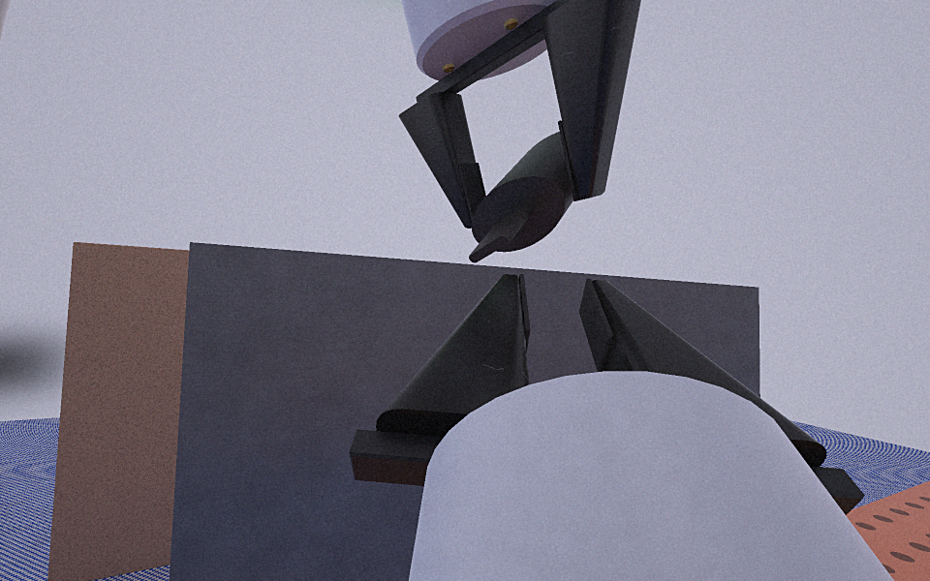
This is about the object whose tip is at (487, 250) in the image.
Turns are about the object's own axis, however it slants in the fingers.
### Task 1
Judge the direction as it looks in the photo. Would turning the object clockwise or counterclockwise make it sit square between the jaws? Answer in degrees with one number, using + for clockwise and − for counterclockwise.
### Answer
16

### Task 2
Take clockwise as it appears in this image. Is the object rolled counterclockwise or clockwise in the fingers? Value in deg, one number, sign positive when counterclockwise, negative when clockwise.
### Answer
16

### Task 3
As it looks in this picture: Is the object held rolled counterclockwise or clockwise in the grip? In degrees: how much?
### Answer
counterclockwise, 16°
